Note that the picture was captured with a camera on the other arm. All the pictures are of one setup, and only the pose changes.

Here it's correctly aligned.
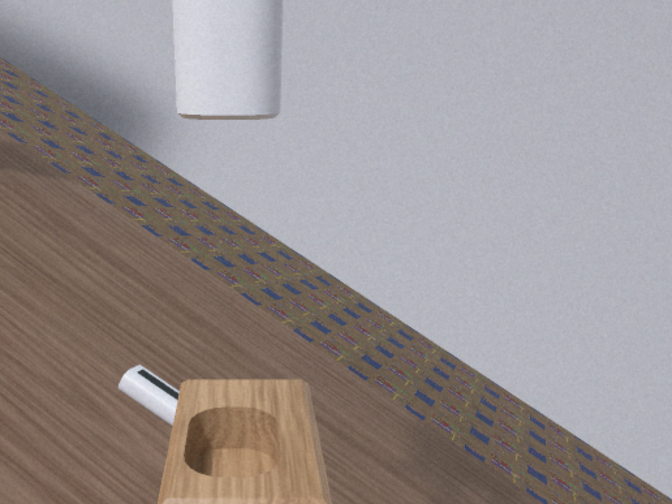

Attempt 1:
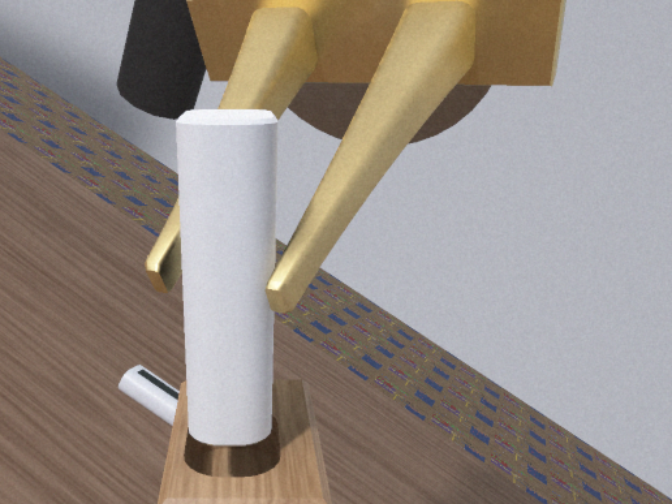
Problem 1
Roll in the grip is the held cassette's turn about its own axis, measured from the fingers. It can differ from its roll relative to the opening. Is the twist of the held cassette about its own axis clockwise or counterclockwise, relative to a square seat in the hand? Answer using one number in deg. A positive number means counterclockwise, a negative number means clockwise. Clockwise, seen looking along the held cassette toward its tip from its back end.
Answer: 27

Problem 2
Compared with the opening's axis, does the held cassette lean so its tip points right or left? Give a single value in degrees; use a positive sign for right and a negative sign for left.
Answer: 0

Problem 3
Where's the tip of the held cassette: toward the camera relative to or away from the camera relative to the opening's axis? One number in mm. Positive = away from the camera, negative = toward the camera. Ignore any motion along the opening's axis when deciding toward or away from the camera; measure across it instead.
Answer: 1.2

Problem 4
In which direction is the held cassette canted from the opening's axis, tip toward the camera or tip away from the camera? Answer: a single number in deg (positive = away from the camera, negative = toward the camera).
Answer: 0

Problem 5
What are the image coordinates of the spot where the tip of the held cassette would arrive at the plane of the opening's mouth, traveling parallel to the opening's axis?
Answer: x=230, y=436

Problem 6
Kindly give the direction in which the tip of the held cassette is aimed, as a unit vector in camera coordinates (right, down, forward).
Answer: [0.00, 0.90, 0.44]

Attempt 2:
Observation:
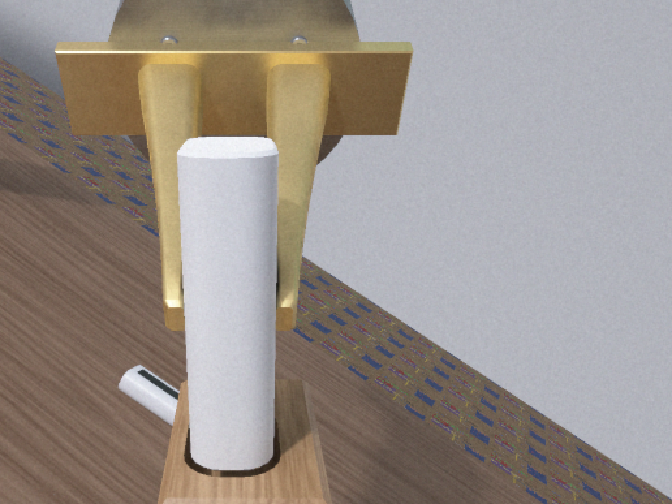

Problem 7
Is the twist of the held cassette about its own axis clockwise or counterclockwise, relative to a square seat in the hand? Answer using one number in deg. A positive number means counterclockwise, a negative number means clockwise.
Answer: 0

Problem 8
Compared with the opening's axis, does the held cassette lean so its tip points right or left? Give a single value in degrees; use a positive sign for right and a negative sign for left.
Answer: 0

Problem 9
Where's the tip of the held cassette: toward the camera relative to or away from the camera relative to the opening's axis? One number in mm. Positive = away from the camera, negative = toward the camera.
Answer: -0.5

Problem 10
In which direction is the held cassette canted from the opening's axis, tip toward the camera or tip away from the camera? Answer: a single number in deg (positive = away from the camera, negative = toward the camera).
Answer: 0

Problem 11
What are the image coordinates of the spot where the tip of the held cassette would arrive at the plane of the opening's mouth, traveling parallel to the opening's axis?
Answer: x=232, y=439

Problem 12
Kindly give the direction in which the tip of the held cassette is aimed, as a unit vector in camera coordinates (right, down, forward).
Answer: [0.00, 0.90, 0.44]

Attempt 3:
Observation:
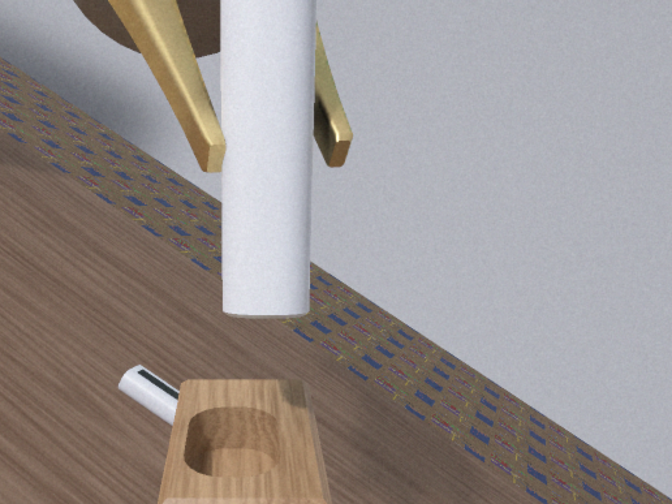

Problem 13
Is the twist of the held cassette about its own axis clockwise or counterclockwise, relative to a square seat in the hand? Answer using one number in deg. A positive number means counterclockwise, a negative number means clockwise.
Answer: -18

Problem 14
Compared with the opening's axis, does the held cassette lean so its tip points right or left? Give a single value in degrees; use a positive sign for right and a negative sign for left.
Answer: 0

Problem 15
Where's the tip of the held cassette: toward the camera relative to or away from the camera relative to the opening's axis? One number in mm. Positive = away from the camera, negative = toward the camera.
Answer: 6.4

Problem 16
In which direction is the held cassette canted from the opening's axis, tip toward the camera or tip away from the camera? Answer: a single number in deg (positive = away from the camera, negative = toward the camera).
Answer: -12

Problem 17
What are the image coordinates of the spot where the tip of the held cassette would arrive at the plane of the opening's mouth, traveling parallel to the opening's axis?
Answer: x=264, y=424

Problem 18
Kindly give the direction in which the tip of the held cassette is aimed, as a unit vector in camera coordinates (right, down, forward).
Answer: [0.00, 0.97, 0.24]

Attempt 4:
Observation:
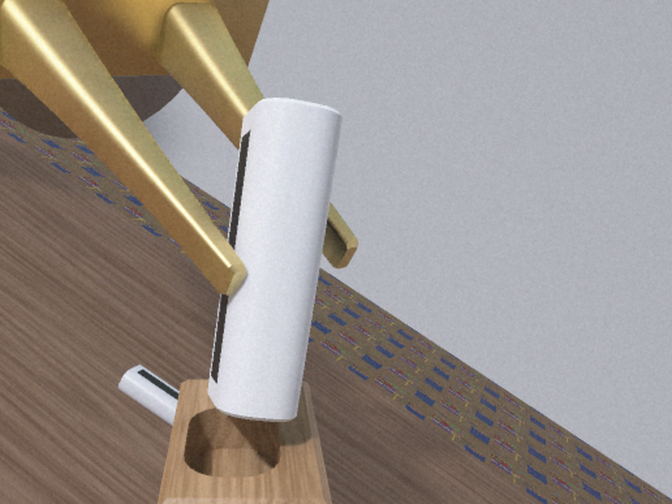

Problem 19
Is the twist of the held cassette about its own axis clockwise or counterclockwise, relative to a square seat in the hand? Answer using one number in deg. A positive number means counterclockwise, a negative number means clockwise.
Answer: -26

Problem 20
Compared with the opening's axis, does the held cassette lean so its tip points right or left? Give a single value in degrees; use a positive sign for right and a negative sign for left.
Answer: -8

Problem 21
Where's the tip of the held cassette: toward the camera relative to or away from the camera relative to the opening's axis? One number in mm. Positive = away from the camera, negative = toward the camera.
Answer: 3.1

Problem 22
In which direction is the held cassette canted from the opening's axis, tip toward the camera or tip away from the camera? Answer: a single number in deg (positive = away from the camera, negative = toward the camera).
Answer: -16

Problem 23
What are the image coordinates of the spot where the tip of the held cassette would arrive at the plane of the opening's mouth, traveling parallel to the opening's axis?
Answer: x=249, y=431

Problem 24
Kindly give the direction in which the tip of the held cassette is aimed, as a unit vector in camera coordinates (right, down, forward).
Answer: [-0.14, 0.97, 0.18]
